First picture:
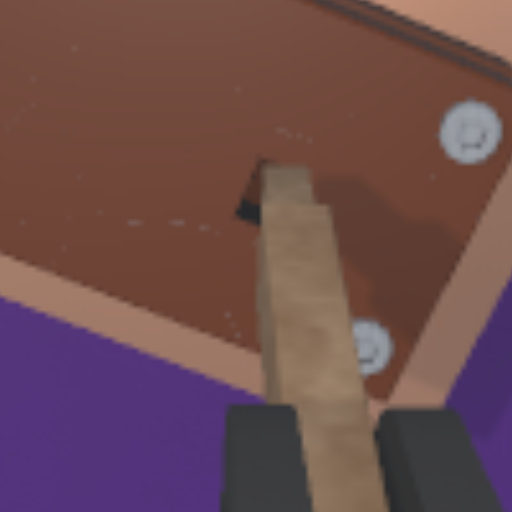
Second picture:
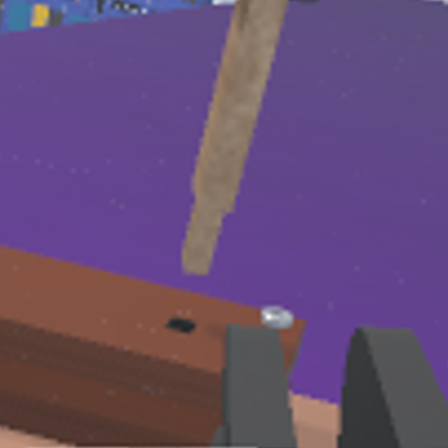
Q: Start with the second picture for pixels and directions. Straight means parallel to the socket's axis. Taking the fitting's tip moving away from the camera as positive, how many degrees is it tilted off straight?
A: 7°

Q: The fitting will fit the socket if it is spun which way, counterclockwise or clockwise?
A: clockwise

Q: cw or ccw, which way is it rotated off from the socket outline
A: ccw

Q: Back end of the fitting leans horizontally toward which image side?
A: Right

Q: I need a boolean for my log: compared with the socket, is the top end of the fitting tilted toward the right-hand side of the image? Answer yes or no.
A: yes

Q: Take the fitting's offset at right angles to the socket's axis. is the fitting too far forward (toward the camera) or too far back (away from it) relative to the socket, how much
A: too far back, 3.3 mm

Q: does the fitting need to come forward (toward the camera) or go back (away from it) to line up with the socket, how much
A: forward, 3.3 mm
